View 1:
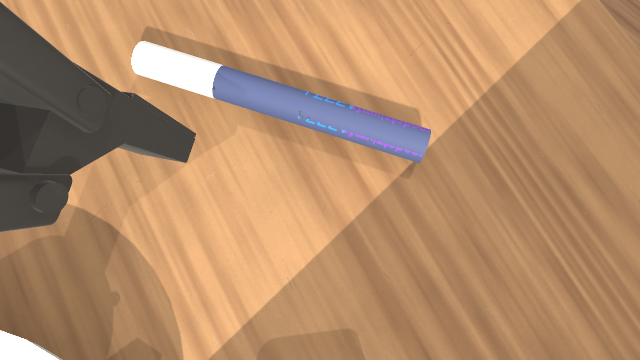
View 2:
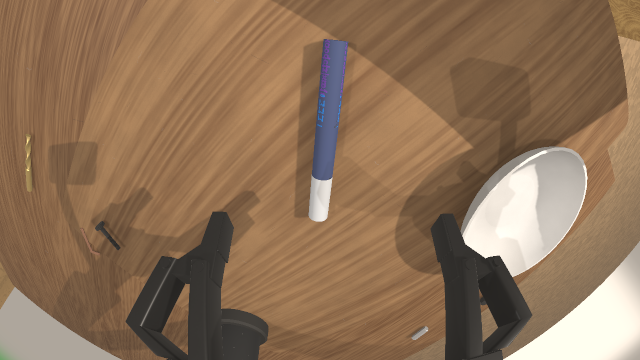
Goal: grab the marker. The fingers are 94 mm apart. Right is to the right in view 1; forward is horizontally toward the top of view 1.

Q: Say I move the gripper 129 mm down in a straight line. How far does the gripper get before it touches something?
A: About 97 mm
